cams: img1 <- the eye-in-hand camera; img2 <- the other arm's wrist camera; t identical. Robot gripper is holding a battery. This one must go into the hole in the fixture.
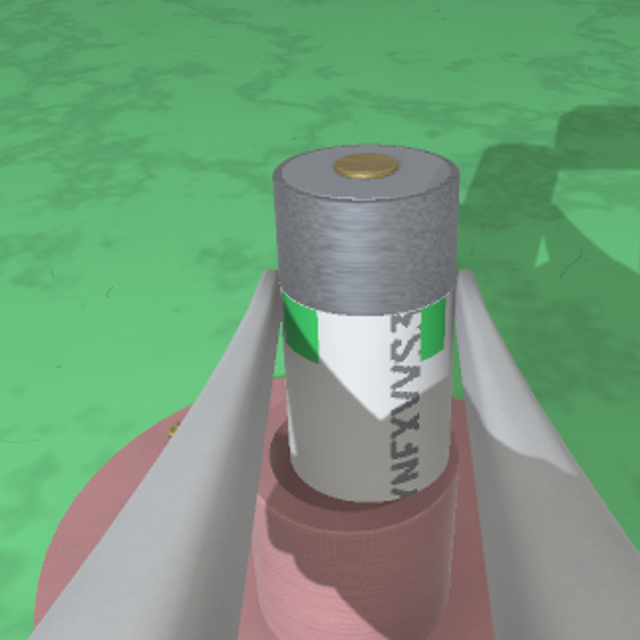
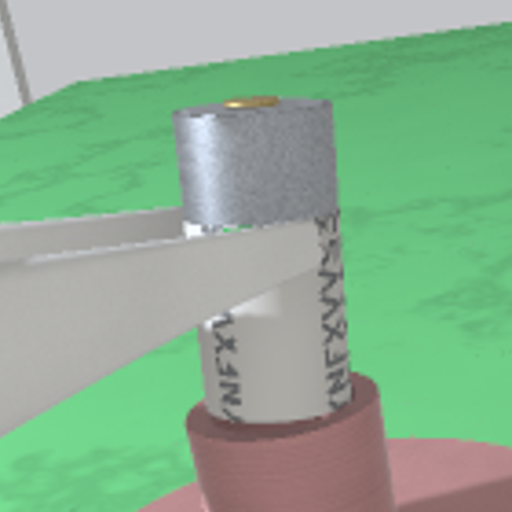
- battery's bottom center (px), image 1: (369, 450)
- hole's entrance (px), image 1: (351, 449)
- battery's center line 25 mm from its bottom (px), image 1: (368, 346)
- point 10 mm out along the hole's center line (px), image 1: (350, 413)
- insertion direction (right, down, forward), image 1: [0.00, 0.85, 0.53]
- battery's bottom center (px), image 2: (278, 402)
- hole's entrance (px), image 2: (281, 403)
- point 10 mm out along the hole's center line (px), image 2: (273, 360)
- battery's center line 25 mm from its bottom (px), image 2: (268, 288)
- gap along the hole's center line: 1.8 mm
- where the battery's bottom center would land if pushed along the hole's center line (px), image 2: (280, 410)
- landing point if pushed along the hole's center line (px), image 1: (369, 457)
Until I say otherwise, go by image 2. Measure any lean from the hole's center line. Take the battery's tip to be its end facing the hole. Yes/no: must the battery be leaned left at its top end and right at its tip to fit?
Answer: yes
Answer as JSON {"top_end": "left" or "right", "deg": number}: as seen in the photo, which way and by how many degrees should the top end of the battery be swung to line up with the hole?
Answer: {"top_end": "left", "deg": 6}
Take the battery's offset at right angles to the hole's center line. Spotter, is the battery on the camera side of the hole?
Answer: Yes
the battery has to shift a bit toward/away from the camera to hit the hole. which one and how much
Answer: away, 4.5 mm
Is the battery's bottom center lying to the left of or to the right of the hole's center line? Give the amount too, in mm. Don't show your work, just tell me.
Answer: 0.5 mm left
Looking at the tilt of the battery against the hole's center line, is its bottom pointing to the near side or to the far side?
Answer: near side
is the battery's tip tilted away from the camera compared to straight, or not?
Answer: no
